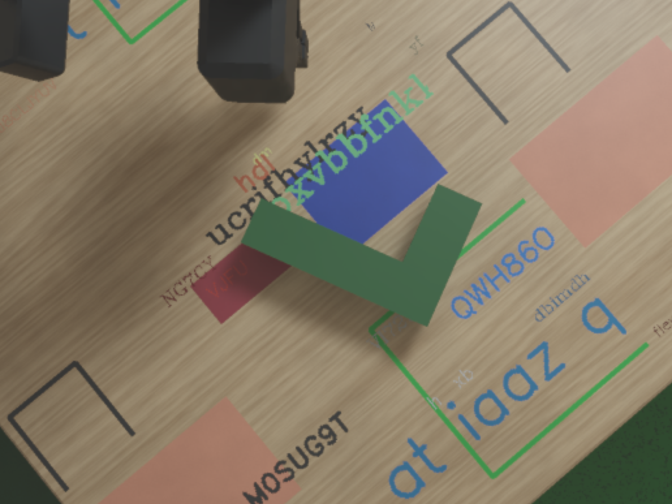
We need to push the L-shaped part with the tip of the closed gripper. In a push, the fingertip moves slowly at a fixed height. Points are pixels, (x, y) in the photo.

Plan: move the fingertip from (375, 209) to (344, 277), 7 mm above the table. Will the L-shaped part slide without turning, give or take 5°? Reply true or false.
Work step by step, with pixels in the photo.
In the photo, it goes mostly down.
The center of mass is at (373, 254).
The push's line passes left of the center of mass.
Pushing down, left of the center of mass, turns it counterclockwise.
Answer: false
